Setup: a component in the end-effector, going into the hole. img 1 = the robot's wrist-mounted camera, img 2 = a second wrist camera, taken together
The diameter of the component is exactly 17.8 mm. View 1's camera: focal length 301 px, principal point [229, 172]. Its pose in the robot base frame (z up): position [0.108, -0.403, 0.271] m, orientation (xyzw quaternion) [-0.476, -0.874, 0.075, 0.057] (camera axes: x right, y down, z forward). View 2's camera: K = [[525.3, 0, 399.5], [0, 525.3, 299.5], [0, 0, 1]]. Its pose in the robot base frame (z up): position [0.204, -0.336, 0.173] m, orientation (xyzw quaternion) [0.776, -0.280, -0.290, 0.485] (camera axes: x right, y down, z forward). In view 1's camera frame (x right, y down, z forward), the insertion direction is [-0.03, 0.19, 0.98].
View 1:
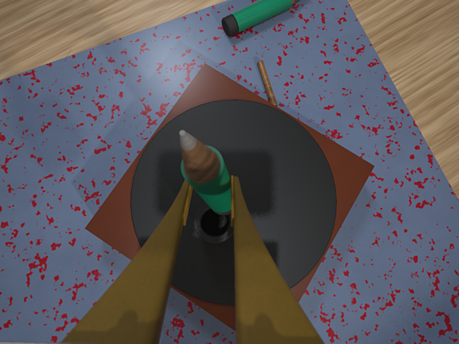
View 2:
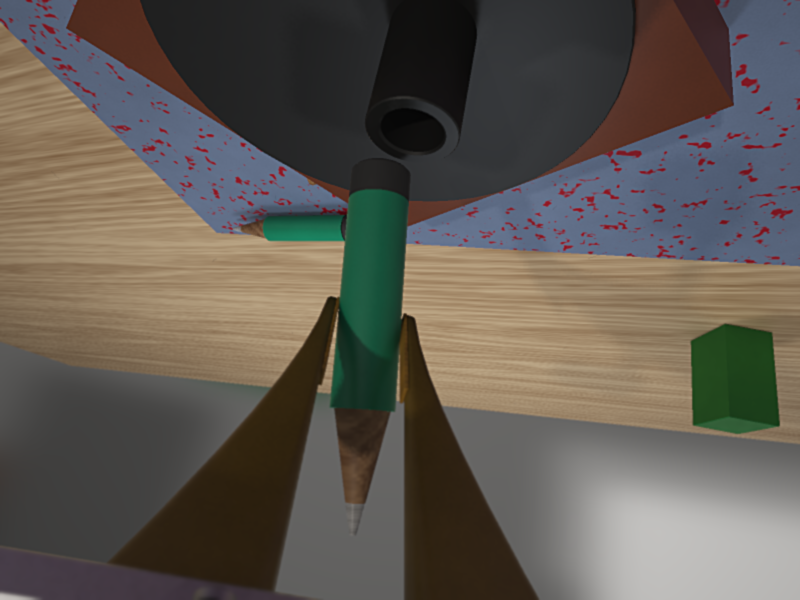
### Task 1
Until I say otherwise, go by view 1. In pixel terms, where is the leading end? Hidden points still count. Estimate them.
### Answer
[224, 201]

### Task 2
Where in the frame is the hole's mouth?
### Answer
[214, 221]

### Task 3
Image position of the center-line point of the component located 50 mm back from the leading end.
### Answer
[210, 179]

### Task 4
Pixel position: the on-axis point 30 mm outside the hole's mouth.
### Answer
[213, 220]

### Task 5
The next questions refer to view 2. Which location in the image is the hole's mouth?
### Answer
[411, 133]

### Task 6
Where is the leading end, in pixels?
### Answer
[381, 171]

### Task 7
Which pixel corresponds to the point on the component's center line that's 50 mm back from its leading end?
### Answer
[368, 335]

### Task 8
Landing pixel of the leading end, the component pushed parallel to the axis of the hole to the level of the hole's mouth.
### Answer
[385, 153]

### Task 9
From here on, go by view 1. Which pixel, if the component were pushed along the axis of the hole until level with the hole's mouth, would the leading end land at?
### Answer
[224, 202]

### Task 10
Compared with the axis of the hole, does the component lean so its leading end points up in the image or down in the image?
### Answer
Down

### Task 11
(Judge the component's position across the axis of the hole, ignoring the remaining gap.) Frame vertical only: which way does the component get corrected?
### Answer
Toward the bottom

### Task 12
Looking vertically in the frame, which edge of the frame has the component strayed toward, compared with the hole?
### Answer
The top edge

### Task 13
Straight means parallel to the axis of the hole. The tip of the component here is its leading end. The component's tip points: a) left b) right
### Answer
b

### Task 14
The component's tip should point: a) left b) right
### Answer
a
